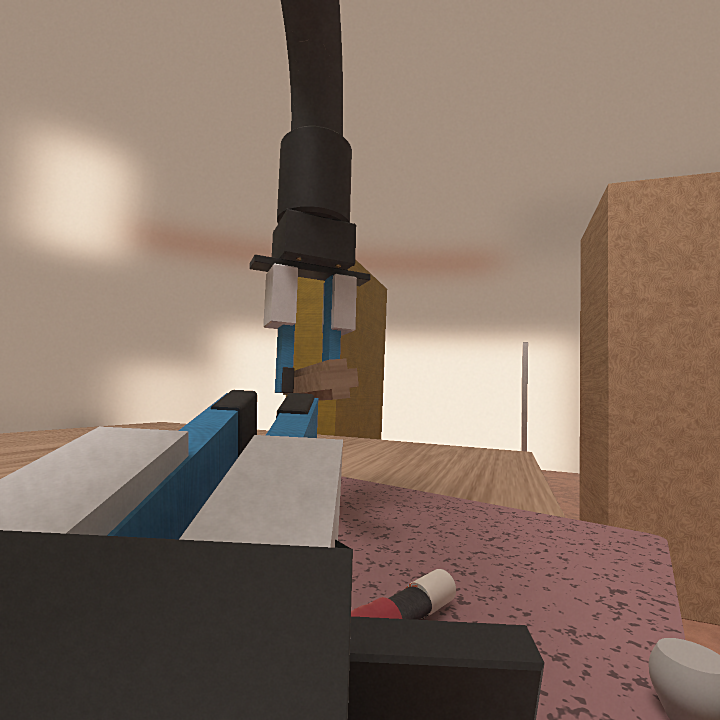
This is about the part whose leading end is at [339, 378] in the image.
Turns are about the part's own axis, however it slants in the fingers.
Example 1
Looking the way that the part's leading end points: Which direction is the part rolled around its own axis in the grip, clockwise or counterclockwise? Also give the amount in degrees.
Clockwise, 8 degrees
